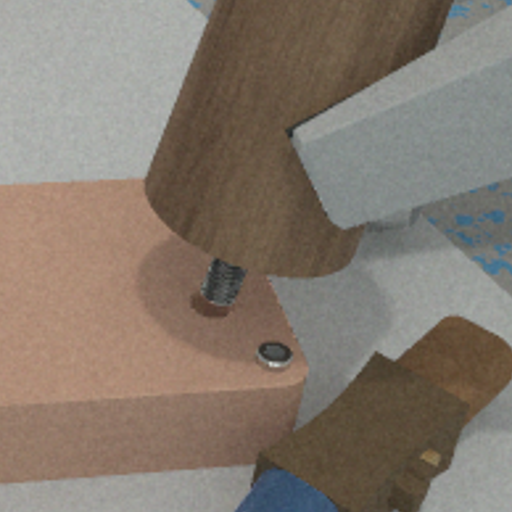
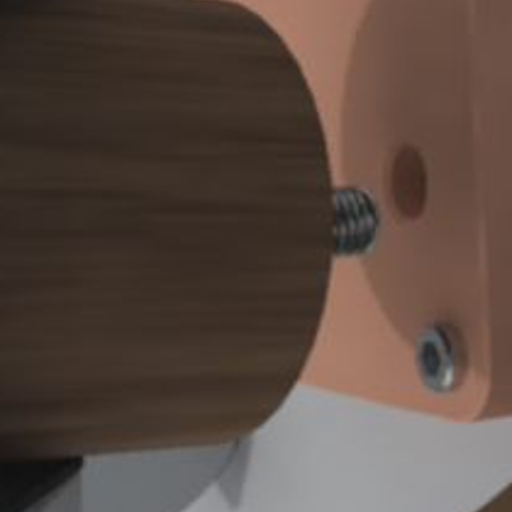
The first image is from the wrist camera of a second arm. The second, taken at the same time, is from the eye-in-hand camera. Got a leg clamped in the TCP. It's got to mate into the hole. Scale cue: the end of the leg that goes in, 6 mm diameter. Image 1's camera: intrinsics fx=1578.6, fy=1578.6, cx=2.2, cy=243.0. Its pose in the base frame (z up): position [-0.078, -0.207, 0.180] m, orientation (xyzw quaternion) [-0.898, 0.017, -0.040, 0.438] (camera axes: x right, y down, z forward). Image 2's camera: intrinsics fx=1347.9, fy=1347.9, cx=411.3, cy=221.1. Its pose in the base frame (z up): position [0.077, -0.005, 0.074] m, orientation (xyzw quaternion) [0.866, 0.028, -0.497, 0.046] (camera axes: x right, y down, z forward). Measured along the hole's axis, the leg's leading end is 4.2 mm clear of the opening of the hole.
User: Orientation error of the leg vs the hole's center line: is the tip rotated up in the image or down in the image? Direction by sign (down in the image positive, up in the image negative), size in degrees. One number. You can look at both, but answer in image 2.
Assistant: 3

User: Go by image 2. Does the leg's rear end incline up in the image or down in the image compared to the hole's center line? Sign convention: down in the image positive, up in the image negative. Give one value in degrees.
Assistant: -3

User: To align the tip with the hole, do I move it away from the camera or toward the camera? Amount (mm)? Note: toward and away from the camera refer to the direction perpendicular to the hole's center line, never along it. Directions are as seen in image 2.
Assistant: Toward, 0.6 mm

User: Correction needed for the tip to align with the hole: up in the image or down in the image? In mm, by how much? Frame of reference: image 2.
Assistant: Up, 3.1 mm

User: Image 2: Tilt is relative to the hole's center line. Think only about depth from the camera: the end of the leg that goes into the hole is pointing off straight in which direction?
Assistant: Away from the camera
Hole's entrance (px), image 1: (211, 303)
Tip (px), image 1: (217, 295)
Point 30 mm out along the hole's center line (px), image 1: (239, 150)
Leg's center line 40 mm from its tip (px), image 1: (303, 76)
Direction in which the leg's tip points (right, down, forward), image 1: [-0.24, 0.81, 0.53]
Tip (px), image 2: (359, 221)
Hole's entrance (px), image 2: (404, 182)
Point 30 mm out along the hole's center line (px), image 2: (53, 198)
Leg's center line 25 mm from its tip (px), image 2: (90, 221)
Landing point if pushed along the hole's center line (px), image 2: (403, 219)
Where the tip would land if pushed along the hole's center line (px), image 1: (213, 316)

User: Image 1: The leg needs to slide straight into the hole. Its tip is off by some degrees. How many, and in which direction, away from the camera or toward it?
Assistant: 7 degrees, toward the camera.

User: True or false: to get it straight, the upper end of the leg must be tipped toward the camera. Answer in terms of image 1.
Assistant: True
